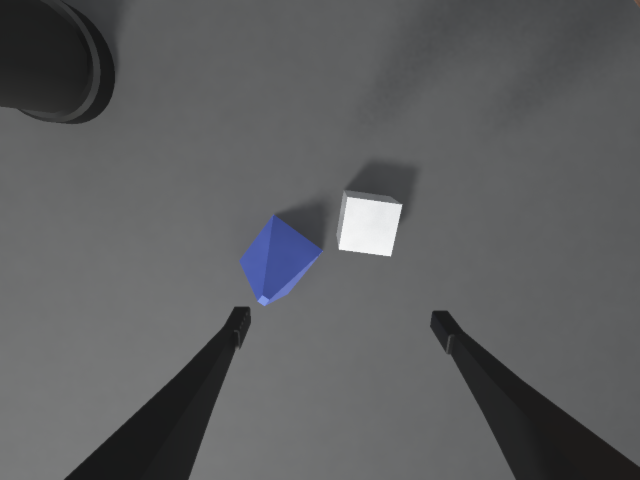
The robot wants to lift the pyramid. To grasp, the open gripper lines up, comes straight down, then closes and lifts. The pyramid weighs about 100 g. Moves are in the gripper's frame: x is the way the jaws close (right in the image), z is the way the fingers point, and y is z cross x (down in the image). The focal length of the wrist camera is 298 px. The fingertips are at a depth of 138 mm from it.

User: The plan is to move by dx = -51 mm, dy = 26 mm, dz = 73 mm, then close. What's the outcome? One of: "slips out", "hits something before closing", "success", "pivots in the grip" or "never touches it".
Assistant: success

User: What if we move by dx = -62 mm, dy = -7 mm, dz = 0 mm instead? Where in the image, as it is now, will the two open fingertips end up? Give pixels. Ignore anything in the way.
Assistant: [114, 299] and [296, 303]

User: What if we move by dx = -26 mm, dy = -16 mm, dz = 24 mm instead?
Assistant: [210, 262] and [369, 265]

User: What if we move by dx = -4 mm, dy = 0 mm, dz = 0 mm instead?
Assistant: [241, 314] and [421, 318]

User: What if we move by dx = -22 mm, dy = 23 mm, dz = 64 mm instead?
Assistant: [241, 293] and [361, 296]

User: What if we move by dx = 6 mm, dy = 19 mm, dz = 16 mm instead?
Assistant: [270, 330] and [426, 333]

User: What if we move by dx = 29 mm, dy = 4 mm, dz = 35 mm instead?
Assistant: [315, 290] and [458, 293]

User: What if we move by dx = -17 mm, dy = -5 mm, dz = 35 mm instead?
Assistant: [235, 273] and [380, 276]
